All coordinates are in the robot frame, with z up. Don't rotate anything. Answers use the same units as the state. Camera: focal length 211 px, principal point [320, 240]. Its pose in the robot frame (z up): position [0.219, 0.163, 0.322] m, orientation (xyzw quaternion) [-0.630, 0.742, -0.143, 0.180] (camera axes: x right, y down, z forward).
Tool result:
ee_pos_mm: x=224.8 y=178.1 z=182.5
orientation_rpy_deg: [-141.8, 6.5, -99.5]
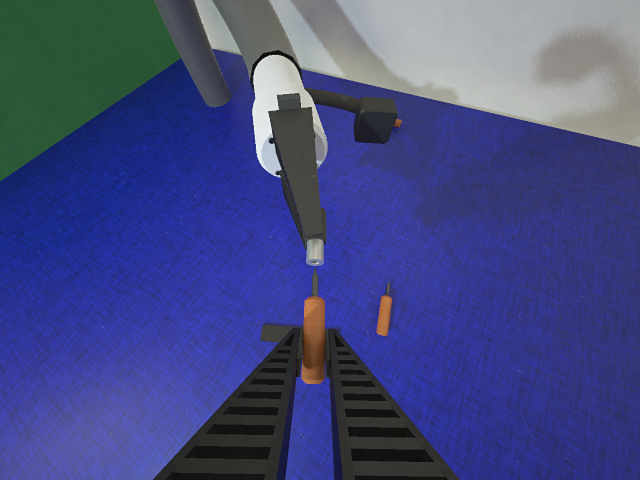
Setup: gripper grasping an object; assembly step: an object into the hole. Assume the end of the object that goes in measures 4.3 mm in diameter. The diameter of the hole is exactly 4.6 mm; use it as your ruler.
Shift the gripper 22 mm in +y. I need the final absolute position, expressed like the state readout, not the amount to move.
x=224.8 y=200.1 z=182.5
